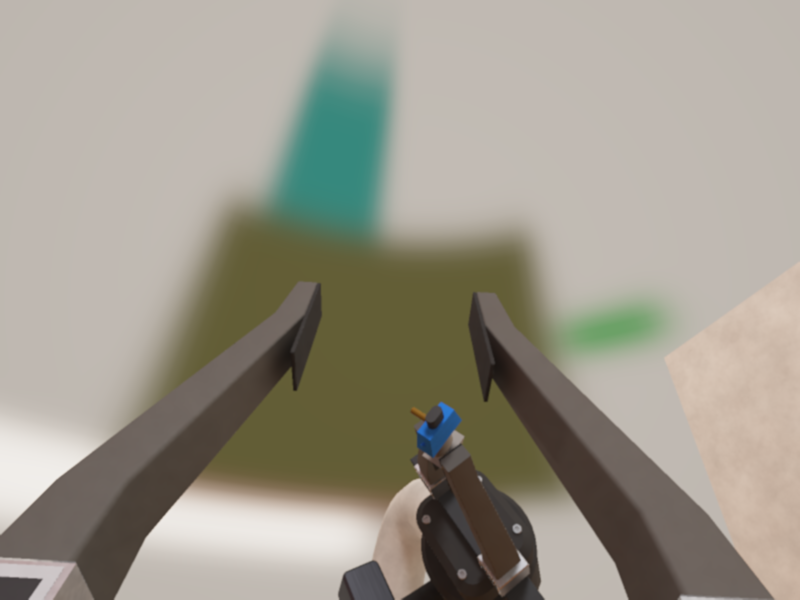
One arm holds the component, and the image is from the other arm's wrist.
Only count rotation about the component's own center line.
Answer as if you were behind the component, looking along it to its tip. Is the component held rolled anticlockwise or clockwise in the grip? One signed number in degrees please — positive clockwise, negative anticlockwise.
+18

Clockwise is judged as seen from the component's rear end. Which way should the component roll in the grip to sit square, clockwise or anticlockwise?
anticlockwise
